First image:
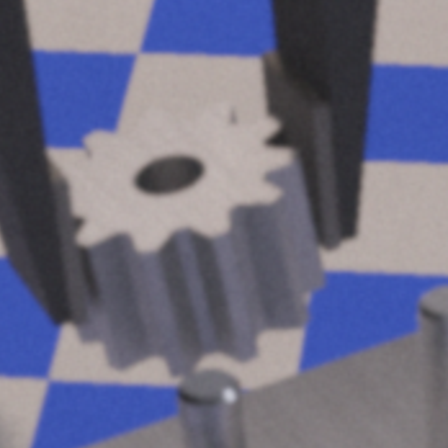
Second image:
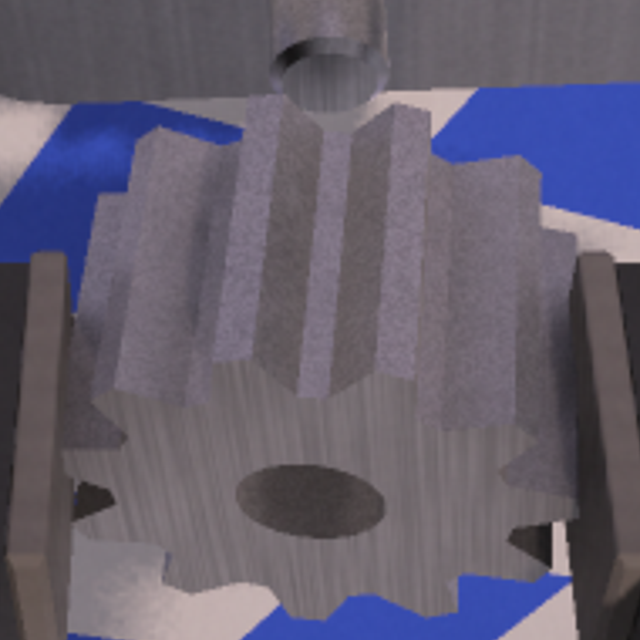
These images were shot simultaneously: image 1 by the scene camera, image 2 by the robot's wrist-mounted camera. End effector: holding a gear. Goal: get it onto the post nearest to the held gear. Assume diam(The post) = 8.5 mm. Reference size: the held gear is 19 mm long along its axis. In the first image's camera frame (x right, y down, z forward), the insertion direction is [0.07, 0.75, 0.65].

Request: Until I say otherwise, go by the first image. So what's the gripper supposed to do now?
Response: Tilt the gear's tail end 6° to the right, pivoting on its leading end. Shift the gear 0.9 mm away from the viewer. Then guide it straight on.
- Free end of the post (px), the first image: (207, 382)
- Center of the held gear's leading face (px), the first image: (200, 301)
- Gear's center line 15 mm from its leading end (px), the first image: (175, 200)
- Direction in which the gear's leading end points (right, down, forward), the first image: [0.17, 0.72, 0.68]
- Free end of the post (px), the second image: (329, 83)
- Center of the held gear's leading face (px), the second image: (334, 243)
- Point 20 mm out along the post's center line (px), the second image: (338, 330)
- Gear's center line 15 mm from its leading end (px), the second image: (315, 446)
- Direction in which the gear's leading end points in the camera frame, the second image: [0.11, -0.72, 0.69]
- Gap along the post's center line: 12.8 mm
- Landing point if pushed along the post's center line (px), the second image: (328, 91)
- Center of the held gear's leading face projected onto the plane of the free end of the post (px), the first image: (210, 386)
